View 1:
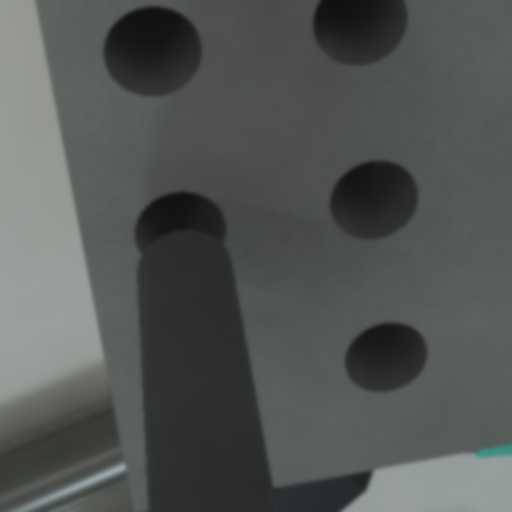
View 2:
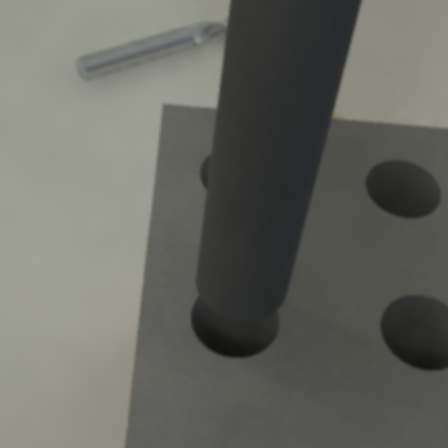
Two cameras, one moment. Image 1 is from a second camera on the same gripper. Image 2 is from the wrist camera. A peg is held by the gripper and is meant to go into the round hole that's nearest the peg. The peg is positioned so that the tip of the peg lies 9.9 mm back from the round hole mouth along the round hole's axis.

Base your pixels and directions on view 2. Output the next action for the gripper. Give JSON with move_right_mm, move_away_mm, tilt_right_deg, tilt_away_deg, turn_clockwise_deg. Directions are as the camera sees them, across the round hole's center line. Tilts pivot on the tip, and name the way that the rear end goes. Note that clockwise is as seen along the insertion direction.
{"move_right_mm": 0.0, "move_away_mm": 0.1, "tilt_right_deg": 0, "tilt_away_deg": 0, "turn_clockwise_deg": 0}
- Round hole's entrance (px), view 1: (180, 231)
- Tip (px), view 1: (184, 271)
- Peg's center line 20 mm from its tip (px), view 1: (195, 365)
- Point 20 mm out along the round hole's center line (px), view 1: (189, 315)
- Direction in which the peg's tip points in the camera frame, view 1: [-0.14, -0.36, 0.92]
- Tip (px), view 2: (242, 281)
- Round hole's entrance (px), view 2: (235, 318)
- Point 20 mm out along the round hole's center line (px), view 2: (249, 238)
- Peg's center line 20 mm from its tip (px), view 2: (259, 192)
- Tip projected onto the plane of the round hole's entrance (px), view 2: (235, 319)
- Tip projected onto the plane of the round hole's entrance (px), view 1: (180, 232)
